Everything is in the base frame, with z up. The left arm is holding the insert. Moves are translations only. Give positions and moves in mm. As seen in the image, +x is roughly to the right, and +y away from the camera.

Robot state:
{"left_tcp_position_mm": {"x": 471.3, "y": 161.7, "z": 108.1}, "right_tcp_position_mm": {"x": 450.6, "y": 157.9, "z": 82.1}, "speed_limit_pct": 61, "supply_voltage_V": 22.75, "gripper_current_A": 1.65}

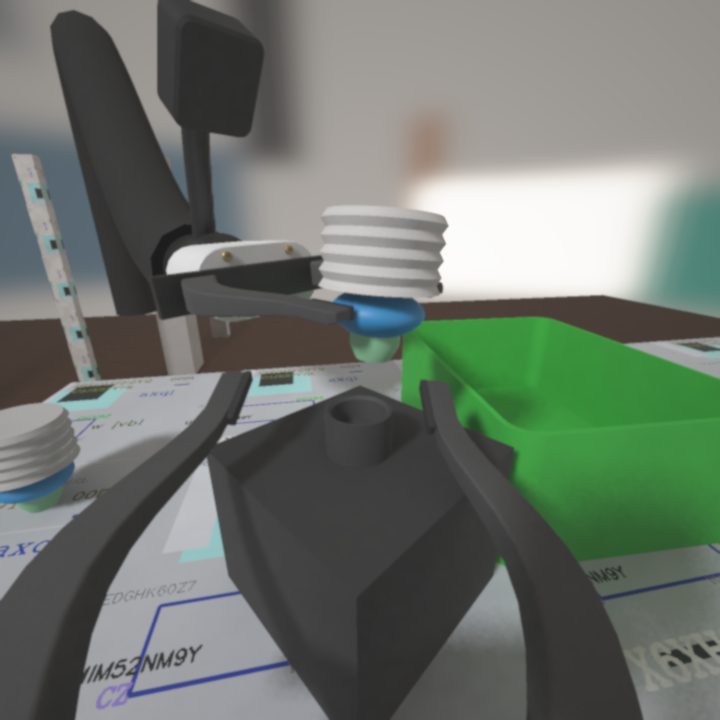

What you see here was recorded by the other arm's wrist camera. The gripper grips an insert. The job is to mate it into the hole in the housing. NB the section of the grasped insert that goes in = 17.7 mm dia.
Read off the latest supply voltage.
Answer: 22.75 V
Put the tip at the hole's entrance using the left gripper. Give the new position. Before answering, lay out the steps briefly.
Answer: Now at {"x": 471.3, "y": 161.7, "z": 108.1}
Move by {"x": -5.6, "y": -15.9, "z": -12.3}
x: 471.3 - 5.6 = 465.7
y: 161.7 - 15.9 = 145.8
z: 108.1 - 12.3 = 95.8
So: {"x": 465.7, "y": 145.8, "z": 95.8}
